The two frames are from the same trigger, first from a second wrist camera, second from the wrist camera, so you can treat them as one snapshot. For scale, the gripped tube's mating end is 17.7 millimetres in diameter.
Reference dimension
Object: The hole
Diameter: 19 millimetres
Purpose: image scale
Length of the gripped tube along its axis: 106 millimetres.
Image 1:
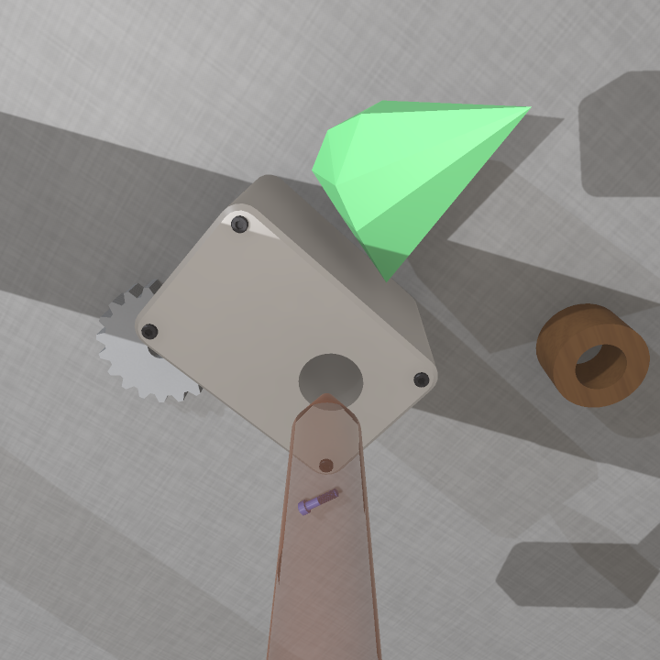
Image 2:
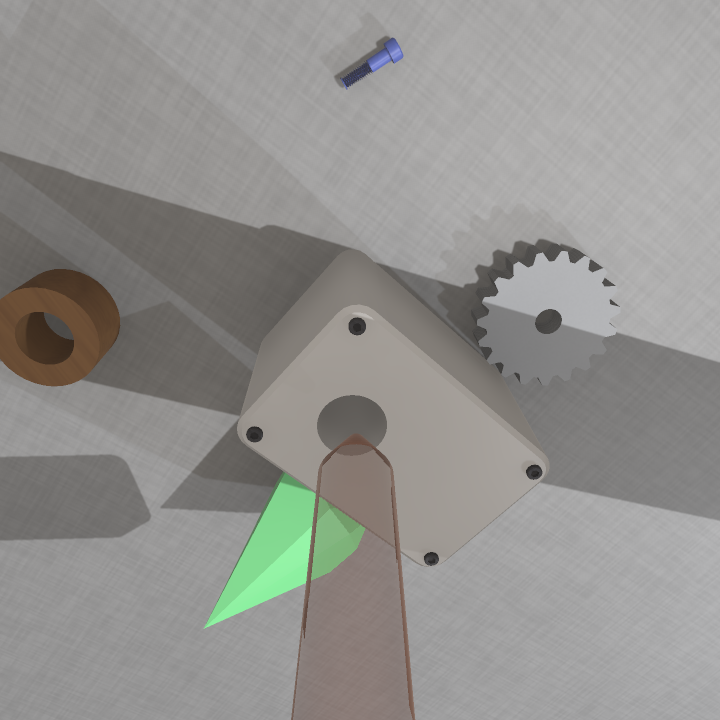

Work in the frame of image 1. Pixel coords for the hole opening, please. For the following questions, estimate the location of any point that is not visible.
(330, 382)
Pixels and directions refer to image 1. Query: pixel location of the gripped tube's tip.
(326, 400)
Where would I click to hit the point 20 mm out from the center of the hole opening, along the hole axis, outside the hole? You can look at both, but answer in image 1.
(328, 419)
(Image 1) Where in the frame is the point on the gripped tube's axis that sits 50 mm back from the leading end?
(325, 531)
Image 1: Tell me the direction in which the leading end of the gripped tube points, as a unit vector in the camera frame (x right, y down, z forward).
[0.00, -0.40, 0.91]
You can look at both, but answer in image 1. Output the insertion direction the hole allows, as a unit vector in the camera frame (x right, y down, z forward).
[0.03, -0.39, 0.92]
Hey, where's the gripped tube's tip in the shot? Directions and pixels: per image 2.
(356, 440)
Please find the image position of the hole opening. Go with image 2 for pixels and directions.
(352, 426)
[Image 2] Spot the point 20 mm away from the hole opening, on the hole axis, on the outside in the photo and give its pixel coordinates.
(353, 468)
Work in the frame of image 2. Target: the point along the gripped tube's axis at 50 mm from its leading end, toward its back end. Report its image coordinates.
(354, 585)
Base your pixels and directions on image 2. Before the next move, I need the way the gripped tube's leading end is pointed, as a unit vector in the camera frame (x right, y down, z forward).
[0.00, -0.40, 0.91]
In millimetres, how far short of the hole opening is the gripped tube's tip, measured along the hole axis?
8.7 mm
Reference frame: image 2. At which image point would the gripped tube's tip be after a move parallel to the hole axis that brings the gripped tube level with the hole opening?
(355, 423)
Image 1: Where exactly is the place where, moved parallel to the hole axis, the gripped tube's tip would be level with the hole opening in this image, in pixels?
(327, 385)
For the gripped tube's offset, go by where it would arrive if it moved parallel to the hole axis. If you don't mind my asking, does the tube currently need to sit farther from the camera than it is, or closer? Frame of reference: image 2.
farther
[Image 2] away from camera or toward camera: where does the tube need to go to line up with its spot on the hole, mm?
away from camera, 0.7 mm
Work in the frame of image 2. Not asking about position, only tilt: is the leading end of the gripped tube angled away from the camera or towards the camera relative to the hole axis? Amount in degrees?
Away, 1°
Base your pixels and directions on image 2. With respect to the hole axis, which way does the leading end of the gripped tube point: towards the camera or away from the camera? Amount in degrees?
Away, 1°
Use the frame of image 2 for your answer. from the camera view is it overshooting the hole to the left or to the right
to the right
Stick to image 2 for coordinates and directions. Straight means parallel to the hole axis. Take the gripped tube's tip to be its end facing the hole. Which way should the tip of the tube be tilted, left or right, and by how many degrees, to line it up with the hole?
Left, 2 degrees
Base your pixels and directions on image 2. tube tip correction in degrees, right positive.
-2
